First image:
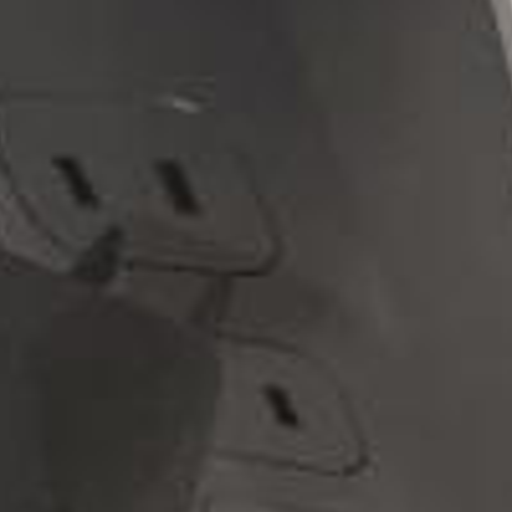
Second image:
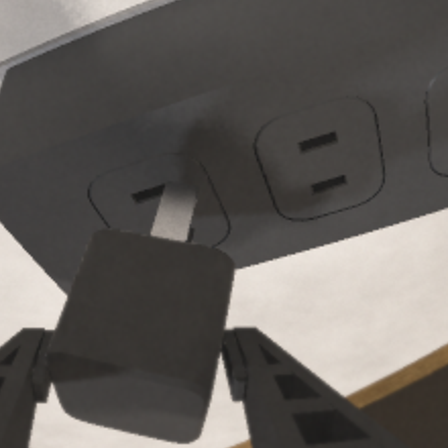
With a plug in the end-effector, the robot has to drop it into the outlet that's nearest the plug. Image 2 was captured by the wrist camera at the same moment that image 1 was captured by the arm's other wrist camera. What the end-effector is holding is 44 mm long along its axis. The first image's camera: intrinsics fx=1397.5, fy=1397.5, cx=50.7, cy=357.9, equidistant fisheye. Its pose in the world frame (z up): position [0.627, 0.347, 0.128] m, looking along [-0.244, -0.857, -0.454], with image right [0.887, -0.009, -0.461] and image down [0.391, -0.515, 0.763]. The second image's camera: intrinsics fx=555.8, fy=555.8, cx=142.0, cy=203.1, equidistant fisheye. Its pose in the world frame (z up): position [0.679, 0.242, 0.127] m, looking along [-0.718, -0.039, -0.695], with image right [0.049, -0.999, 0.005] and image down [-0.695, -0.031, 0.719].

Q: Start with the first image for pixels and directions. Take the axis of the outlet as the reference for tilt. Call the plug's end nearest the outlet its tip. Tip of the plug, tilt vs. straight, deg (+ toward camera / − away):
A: -12.8°
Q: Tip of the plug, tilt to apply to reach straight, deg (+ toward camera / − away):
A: 12.8°
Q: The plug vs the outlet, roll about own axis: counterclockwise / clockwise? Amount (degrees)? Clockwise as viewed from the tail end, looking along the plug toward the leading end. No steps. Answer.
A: Clockwise, 23.5 deg
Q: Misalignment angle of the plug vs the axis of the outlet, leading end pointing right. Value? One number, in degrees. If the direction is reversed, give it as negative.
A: 6.1
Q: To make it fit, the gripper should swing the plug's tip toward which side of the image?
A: Left
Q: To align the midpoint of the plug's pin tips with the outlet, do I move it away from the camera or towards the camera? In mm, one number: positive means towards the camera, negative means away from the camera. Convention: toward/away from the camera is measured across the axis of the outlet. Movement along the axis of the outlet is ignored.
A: 1.1
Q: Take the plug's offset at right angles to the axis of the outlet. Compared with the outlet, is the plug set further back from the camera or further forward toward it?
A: Further back
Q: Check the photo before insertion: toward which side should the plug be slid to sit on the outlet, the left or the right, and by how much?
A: The left, 8.2 mm
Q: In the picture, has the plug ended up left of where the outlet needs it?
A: No
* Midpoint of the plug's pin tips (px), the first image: x=170, y=268
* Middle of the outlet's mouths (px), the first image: x=126, y=186
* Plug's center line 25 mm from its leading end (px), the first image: x=50, y=421
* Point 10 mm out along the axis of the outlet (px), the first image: x=83, y=256
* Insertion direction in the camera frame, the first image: [0.46, -0.76, 0.45]
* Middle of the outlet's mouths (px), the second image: x=162, y=213
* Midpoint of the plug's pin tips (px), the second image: x=181, y=206
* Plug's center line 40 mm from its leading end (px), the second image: x=131, y=387
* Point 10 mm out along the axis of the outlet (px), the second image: x=163, y=248
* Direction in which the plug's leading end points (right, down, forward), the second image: [0.24, -0.72, 0.65]
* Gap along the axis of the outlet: 5.3 mm
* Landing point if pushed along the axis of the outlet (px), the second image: x=180, y=188
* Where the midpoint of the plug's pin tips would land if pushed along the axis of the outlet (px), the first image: x=191, y=231
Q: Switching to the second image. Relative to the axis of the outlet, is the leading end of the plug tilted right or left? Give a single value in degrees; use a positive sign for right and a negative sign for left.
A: 14.2
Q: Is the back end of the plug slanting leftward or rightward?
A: It slants leftward.
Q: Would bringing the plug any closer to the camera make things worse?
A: Yes
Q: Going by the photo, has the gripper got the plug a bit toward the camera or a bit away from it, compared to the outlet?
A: A bit toward the camera, 7.2 mm.
